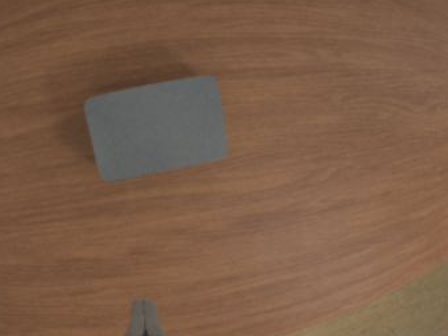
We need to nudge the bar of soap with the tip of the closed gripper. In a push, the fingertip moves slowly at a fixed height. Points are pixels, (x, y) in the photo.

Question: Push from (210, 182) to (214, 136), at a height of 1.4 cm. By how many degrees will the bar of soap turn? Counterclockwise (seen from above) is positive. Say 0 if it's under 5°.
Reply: 20
